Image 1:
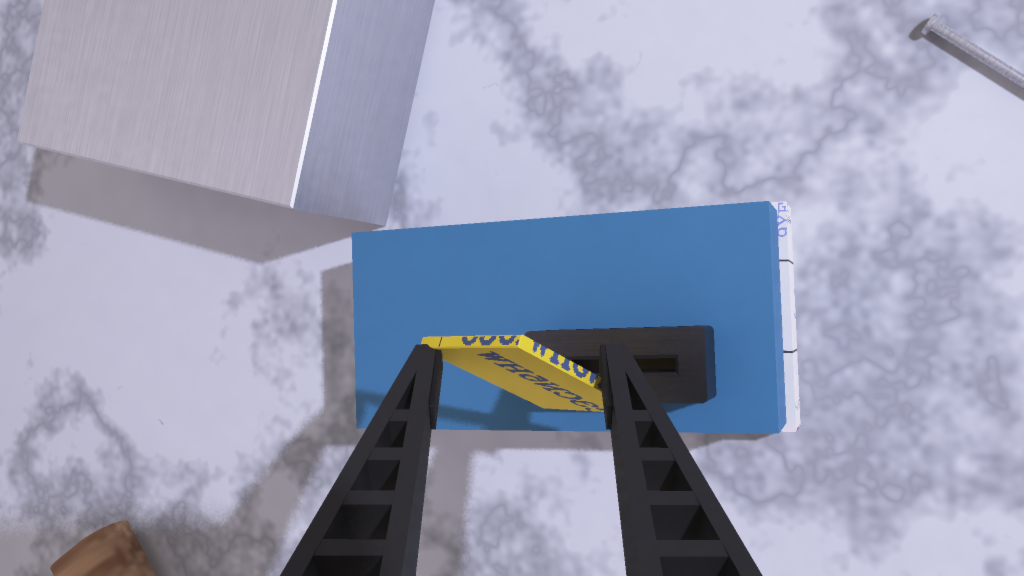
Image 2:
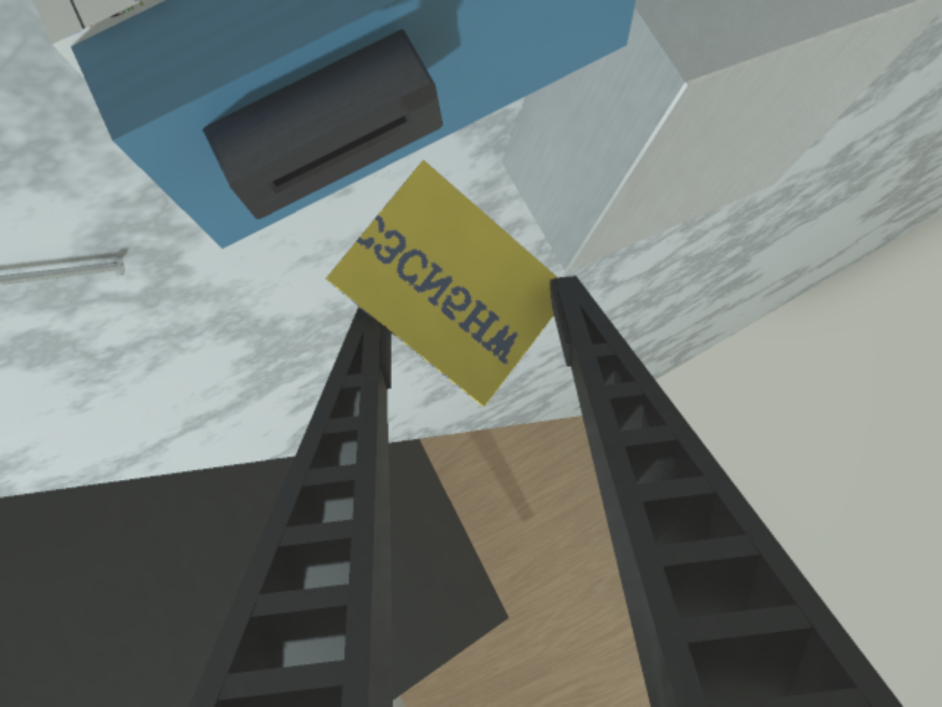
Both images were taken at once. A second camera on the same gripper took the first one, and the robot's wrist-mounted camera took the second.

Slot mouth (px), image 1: (612, 366)
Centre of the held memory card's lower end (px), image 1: (593, 405)
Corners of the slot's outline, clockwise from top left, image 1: (552, 360), (674, 358), (674, 372), (553, 373)
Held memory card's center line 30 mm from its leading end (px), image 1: (476, 346)
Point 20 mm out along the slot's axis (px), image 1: (583, 372)
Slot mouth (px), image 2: (342, 153)
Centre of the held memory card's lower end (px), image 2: (374, 218)
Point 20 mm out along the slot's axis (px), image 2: (394, 253)
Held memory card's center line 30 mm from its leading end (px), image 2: (518, 340)
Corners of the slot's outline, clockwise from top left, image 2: (273, 183), (406, 116), (408, 124), (278, 190)
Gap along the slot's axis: 16.0 mm
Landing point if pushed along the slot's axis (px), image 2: (330, 136)
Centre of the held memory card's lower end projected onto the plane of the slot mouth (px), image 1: (615, 398)
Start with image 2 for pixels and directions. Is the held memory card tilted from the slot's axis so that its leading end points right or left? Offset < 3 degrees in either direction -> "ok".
Left
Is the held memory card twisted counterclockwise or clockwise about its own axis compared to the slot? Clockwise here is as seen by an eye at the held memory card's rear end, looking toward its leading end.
Clockwise
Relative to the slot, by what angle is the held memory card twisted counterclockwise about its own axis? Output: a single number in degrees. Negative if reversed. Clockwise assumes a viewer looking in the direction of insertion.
-5
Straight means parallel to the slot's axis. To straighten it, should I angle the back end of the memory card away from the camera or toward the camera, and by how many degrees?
Toward the camera, 26 degrees
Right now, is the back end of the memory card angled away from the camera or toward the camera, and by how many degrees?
Away from the camera, 26 degrees
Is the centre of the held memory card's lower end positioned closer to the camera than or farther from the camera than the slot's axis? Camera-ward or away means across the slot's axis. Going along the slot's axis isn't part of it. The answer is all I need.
Closer
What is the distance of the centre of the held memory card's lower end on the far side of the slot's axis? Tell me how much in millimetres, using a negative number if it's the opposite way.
-6.3
